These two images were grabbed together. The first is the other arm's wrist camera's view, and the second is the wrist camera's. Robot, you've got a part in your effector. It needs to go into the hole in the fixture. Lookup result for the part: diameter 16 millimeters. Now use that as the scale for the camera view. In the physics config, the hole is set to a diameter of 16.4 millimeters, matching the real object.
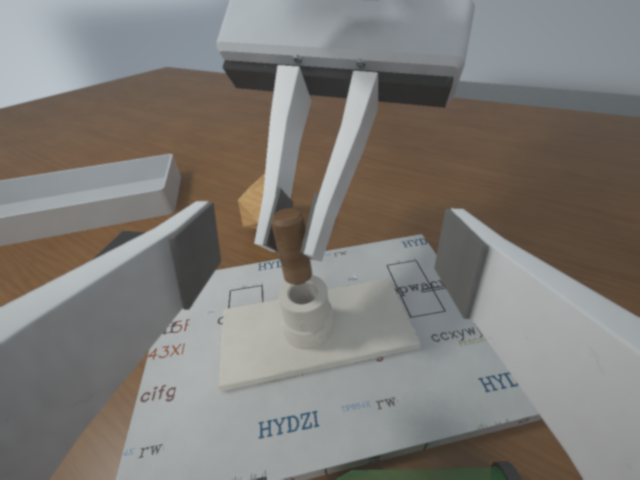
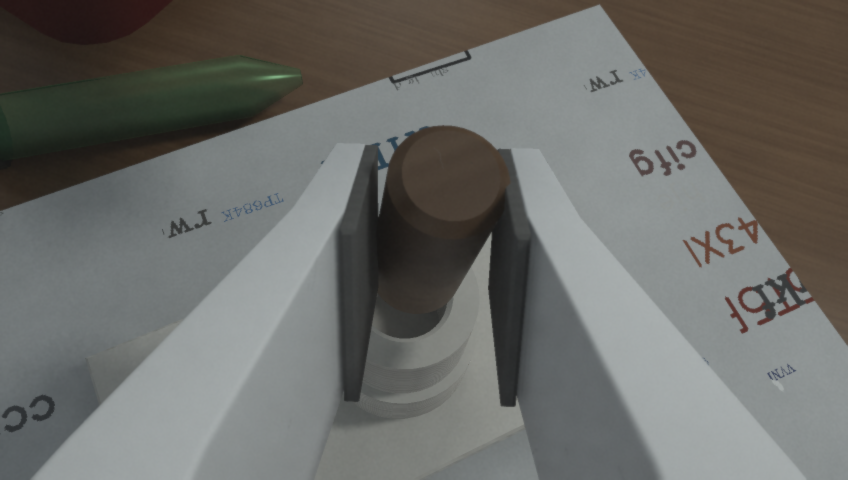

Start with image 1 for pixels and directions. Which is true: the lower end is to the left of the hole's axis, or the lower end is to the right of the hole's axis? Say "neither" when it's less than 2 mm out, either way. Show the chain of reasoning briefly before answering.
Lower end at (298, 277), hole at (302, 292)
Gap along the axis ≈ 11.9 mm
Pushed straight in, it lands at (300, 291)
Its miss has a component of 1.9 px to the left
Scale that way ≈ 1.75 px/mm
Offset = 1.9 / 1.75 = 1.1 mm
=> neither
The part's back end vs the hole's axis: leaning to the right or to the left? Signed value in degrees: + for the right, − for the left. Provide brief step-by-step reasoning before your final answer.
Lower end at (298, 277)
30 mm back along its center line: (289, 231)
If it were straight, that would be at (291, 234)
The difference has a component of 1.5 px to the left
At about 2.03 px/mm, that's 1.5 / 2.03 = 0.7 mm
Its back end leans asin(0.7 / 30) = 1° that way, so its lower end points to the right
=> -1
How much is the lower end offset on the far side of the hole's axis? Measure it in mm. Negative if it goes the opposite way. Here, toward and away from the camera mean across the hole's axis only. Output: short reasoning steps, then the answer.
Image 1: lower end at (298, 277), hole at (302, 292)
Image 2: lower end at (414, 272), hole at (404, 295)
Let g be the gap along the axis, d the offset away from image 1's camera, and s the offset to the right in image 1
s ≈ -1.1 mm
In image 1 it looks 8.4 mm out along the axis: 0.66 g + 0.75 d = 8.4
In image 2 it looks 4.2 mm out along the axis: 0.36 g - 0.81 d - 0.47 s = 4.2
Solving: g = 11.9 mm, d = 0.7 mm
=> 0.7
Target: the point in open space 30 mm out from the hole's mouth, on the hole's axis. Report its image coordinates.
(296, 253)
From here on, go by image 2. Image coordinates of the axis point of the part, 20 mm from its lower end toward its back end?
(430, 231)
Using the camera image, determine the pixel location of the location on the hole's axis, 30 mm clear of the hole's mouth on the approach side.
(412, 225)
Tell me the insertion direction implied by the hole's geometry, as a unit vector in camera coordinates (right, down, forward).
[-0.07, 0.43, 0.90]
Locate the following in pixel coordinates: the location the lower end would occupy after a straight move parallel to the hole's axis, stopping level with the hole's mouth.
(411, 296)
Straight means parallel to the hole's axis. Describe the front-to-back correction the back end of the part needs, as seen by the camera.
Leaning away from the camera
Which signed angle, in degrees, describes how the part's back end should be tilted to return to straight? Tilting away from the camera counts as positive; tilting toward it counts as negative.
+4°
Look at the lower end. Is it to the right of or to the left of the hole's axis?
right
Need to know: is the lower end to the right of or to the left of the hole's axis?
right
